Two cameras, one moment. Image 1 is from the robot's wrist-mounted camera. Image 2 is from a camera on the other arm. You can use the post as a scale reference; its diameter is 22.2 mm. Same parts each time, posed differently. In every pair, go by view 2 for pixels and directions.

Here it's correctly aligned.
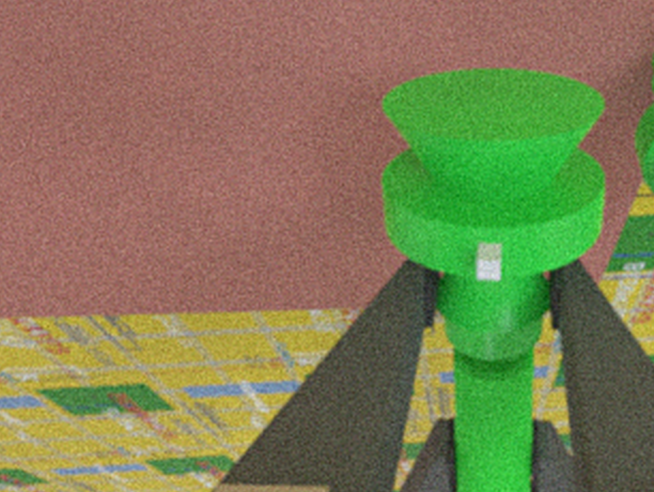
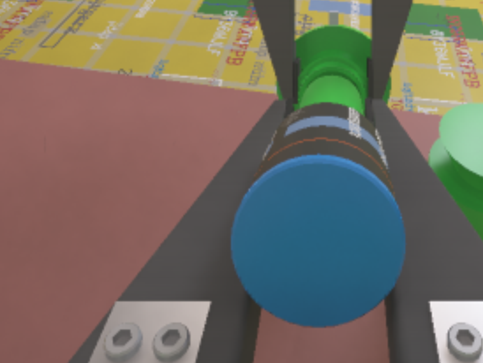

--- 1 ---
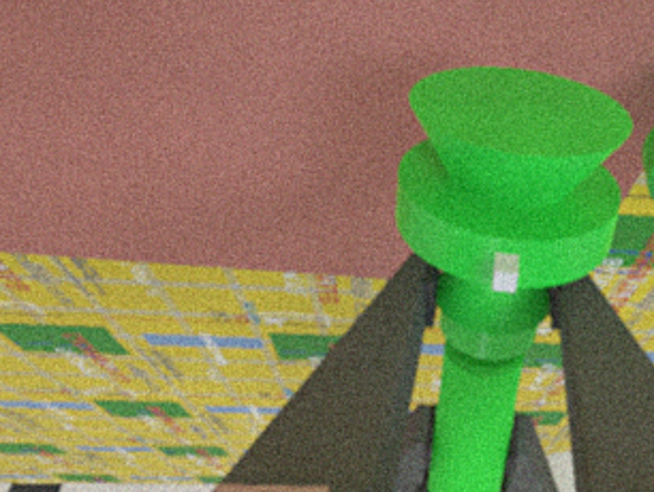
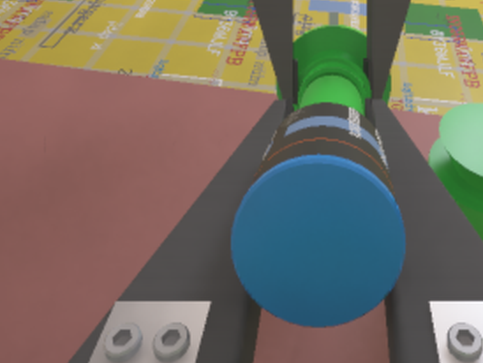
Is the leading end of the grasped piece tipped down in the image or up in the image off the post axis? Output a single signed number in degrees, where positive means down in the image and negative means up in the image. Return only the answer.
0
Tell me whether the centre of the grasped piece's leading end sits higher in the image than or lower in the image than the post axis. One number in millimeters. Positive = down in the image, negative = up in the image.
0.1
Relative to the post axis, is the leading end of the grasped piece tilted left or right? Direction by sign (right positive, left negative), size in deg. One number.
0
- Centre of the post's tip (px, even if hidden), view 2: (331, 104)
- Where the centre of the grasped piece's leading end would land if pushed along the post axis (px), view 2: (331, 104)

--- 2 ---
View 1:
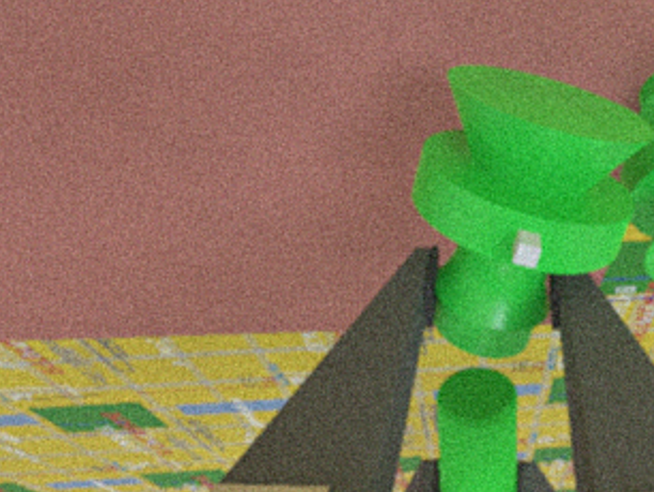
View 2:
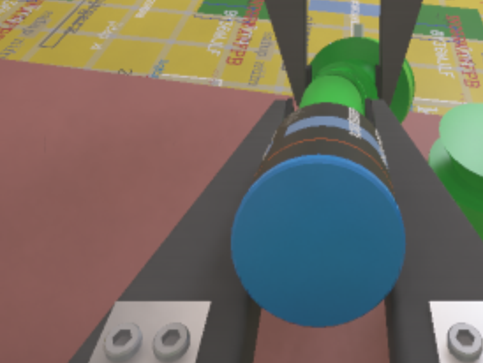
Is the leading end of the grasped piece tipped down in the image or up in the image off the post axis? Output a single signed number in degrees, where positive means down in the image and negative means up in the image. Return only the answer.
-5
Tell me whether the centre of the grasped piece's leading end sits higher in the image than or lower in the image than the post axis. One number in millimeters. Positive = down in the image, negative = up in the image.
3.4
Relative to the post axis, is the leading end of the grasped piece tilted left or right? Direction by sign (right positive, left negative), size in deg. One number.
-15
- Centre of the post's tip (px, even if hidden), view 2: (331, 104)
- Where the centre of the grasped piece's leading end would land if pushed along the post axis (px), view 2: (334, 112)
